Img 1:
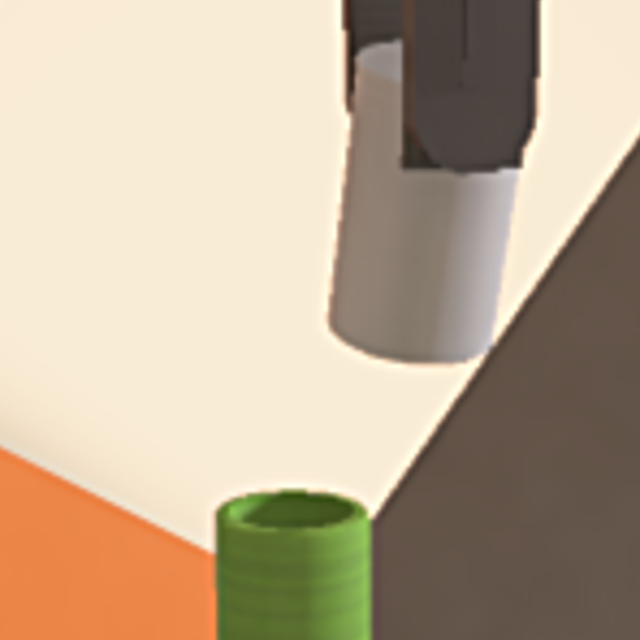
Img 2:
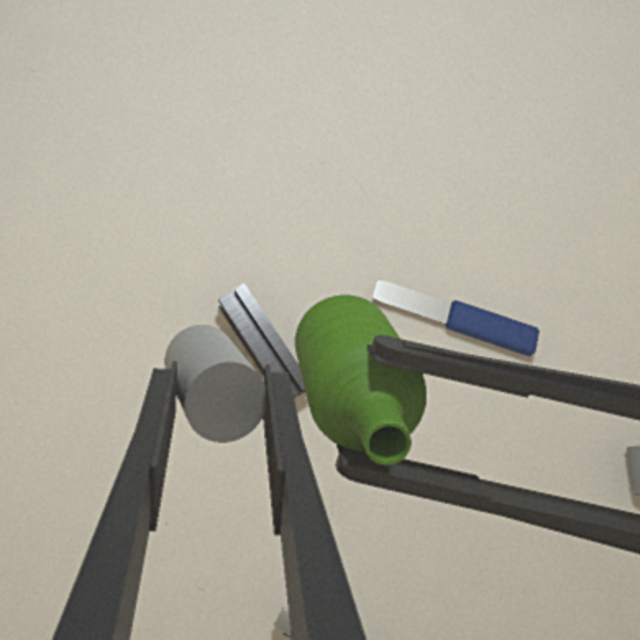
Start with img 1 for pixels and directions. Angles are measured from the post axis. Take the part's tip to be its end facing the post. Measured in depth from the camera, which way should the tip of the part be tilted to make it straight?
Toward the camera
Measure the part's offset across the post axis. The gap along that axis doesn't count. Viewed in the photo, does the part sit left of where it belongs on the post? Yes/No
No
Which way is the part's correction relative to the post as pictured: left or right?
Left
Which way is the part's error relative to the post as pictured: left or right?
Right
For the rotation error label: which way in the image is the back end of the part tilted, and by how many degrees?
Right, 6°
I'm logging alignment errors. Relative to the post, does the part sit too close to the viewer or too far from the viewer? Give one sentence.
It sits too far from the viewer.
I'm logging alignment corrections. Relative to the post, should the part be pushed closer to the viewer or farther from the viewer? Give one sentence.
It should be pushed closer to the viewer.
